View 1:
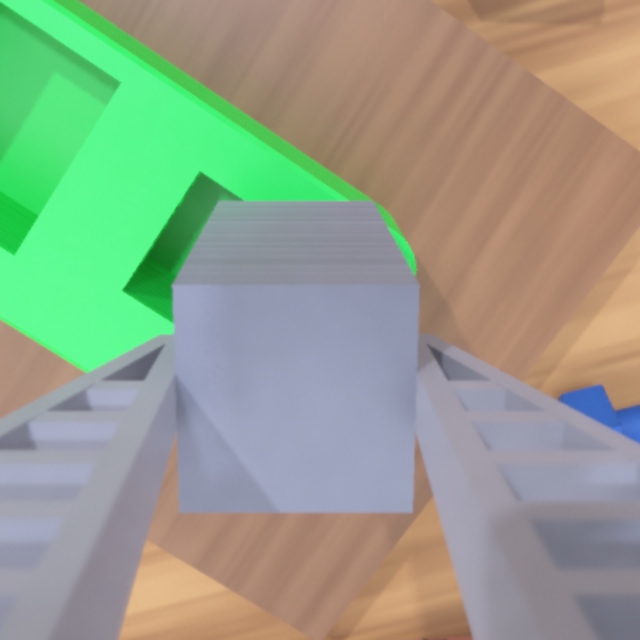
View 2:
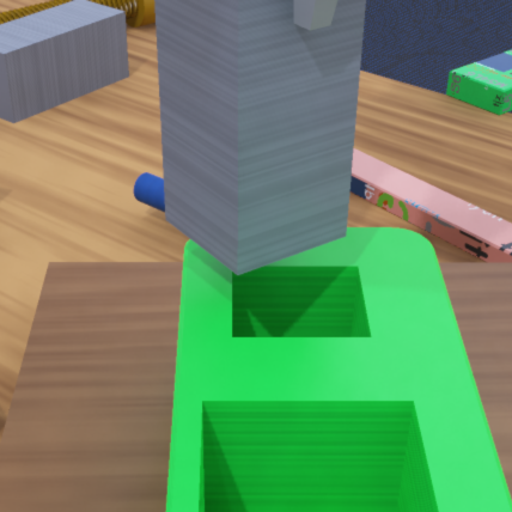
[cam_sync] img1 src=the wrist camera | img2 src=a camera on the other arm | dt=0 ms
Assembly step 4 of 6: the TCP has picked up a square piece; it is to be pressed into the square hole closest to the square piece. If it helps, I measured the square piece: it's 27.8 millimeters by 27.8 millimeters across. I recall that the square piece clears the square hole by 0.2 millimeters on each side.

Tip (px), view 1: x=295, y=276
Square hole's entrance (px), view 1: x=221, y=271
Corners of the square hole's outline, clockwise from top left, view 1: x=199, y=170, x=322, y=252, x=242, y=367, x=121, y=290
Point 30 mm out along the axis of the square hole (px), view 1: x=208, y=311
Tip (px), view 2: x=254, y=228
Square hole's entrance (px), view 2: x=298, y=299
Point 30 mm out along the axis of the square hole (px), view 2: x=305, y=166
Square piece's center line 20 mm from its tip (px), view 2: x=256, y=138
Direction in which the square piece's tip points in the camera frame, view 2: [0.01, 0.75, 0.66]
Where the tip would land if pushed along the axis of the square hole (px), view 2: x=253, y=273
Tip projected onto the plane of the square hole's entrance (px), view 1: x=295, y=263

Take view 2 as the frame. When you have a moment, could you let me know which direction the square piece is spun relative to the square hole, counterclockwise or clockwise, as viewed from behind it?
Counterclockwise

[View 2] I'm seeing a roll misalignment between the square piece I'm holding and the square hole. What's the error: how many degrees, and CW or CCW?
34.0° CCW

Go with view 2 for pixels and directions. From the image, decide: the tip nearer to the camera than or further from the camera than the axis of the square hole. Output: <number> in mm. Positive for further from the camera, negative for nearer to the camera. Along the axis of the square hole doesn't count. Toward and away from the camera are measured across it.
10.6

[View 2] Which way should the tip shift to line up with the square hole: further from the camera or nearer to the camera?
Nearer

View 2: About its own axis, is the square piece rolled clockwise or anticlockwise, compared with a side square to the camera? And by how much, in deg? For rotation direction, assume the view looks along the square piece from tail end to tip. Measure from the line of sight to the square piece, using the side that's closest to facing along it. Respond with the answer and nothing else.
35.5° anticlockwise
